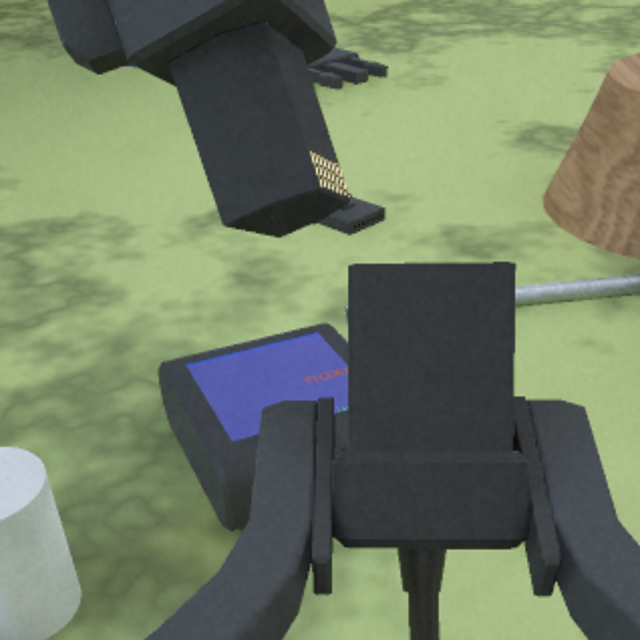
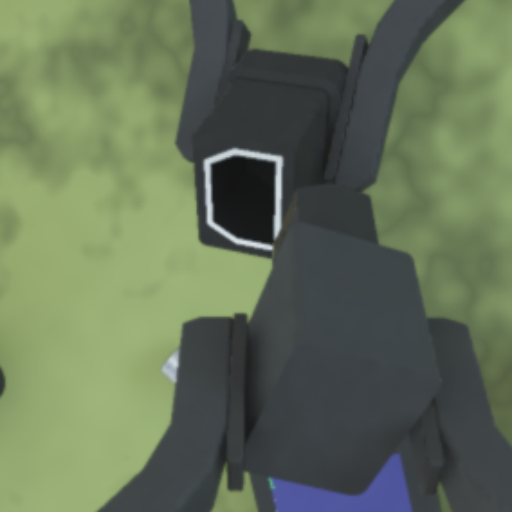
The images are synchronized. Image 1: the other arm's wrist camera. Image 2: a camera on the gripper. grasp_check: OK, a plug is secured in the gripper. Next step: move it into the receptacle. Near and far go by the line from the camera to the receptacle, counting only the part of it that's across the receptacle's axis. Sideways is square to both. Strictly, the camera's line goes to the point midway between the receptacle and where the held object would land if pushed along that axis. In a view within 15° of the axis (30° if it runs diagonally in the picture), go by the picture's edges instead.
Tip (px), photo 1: (294, 215)
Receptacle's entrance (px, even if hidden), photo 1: (423, 281)
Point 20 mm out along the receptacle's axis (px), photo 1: (424, 85)
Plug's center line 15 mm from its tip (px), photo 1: (246, 72)
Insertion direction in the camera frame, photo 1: [0.00, 1.00, 0.06]
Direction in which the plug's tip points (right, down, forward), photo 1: [0.32, 0.94, 0.07]
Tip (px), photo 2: (316, 227)
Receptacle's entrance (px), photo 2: (242, 199)
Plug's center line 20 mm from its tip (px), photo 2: (324, 318)
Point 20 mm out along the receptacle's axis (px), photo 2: (193, 277)
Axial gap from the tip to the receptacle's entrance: 6.5 mm
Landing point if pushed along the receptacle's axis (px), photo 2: (328, 202)
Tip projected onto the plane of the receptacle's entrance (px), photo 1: (294, 279)
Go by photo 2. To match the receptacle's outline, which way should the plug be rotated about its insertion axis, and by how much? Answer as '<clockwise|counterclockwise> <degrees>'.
counterclockwise 18
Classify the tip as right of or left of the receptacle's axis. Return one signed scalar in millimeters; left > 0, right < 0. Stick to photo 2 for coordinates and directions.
-11.4
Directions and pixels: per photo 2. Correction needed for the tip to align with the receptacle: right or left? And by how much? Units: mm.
11.4 mm left
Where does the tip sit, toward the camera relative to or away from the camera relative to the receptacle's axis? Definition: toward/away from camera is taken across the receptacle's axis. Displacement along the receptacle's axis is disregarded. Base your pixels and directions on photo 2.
Toward
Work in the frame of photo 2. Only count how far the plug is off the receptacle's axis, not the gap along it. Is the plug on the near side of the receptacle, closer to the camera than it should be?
Yes
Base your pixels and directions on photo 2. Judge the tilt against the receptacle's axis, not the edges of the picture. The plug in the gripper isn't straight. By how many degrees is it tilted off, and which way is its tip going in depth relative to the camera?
9°, tip away from the camera
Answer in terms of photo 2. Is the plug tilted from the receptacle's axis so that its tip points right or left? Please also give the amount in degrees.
16° left
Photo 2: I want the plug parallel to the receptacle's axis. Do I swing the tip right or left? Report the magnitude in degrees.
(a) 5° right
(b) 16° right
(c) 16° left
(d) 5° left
b
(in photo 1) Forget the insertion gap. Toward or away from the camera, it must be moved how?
Away from the camera
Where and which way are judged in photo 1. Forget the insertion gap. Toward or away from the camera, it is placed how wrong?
Too much toward the camera
